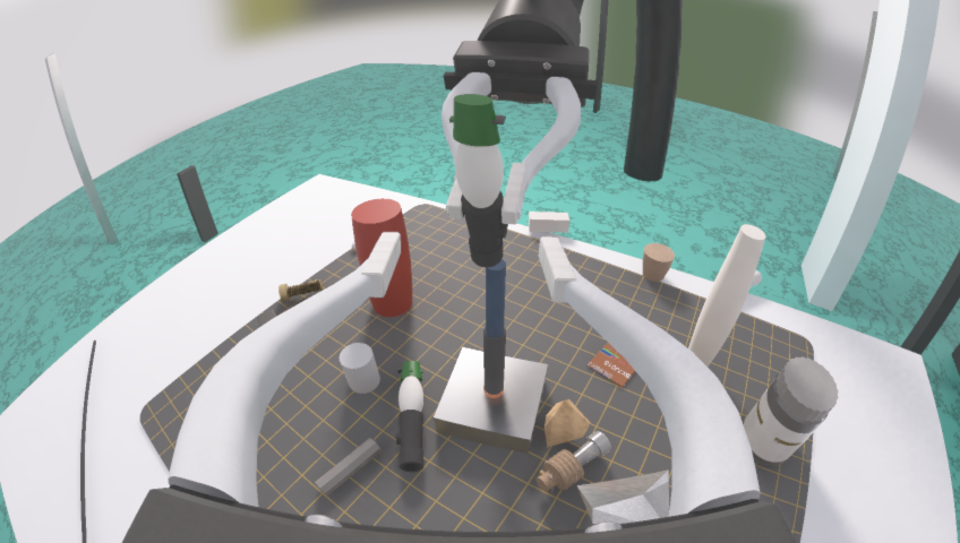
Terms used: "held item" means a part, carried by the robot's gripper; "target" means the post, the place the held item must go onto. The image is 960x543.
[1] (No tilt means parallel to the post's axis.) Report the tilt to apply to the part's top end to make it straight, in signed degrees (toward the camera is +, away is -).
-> -20°

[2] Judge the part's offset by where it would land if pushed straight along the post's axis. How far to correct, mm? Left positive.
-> -5 mm

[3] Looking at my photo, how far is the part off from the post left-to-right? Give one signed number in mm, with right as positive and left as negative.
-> -5 mm

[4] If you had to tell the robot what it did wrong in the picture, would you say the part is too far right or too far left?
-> I'd say it's too far left.

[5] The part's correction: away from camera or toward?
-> Away from the camera.

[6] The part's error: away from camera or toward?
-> Toward the camera.

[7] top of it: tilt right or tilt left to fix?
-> right
